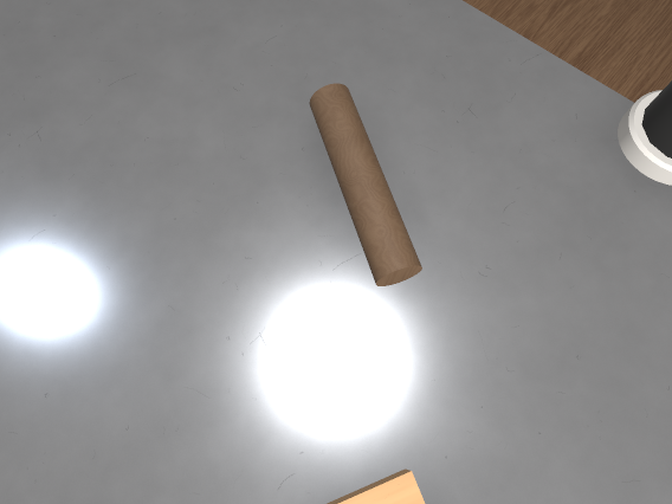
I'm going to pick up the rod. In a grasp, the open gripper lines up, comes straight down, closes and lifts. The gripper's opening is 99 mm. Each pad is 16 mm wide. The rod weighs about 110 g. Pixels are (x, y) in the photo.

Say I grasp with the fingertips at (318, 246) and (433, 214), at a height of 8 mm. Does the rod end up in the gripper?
Yes
